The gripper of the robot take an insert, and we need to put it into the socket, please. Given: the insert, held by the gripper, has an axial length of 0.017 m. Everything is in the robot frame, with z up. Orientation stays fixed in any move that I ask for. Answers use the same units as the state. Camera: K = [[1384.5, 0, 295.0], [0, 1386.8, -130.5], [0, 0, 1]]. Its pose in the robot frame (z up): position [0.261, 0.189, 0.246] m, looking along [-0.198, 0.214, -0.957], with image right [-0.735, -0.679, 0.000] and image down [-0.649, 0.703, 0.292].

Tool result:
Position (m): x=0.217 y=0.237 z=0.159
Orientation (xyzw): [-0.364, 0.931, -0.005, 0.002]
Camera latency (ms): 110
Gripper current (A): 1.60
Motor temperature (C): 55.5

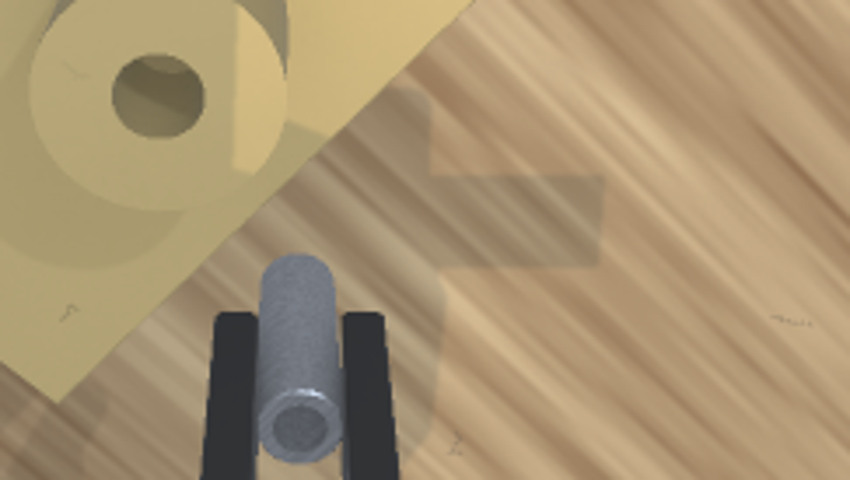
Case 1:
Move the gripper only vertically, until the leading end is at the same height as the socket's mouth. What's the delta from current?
x=0.000 y=0.000 z=-0.007
